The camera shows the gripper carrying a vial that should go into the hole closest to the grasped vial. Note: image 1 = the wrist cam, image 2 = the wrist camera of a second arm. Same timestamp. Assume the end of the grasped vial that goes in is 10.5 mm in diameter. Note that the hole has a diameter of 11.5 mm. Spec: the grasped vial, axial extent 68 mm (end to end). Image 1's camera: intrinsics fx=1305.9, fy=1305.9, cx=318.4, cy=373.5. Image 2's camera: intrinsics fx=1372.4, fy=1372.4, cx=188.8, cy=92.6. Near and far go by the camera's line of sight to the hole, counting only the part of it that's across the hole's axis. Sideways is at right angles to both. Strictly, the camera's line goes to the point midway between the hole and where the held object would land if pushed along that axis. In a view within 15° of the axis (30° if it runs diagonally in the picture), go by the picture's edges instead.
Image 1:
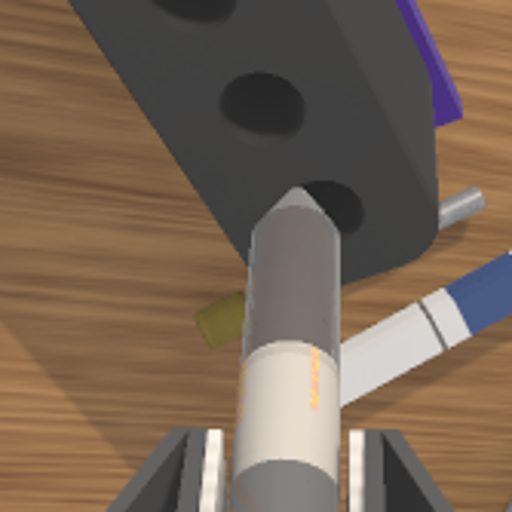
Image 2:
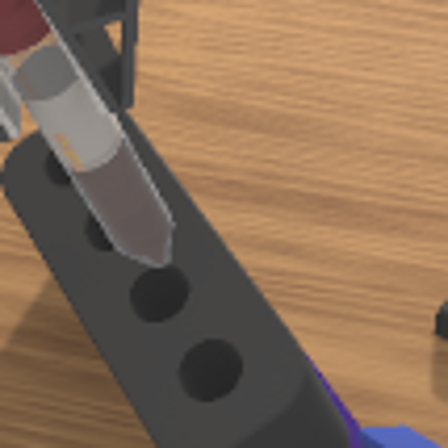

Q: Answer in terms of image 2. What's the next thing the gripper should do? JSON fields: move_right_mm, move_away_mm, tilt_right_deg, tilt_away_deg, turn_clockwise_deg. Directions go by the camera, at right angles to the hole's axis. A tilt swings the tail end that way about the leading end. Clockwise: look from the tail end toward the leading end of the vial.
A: {"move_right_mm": -3.4, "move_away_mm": 4.7, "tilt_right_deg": -2, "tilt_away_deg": -3, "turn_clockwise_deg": 0}
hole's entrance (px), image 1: (261, 110)
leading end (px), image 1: (297, 196)
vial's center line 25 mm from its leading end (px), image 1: (291, 327)
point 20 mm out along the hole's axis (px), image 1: (252, 208)
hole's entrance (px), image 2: (159, 293)
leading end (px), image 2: (161, 261)
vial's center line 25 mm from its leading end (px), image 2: (109, 174)
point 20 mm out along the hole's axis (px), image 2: (119, 237)
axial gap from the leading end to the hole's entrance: 0.014 m
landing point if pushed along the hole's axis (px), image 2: (187, 300)
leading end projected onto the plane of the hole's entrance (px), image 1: (301, 128)
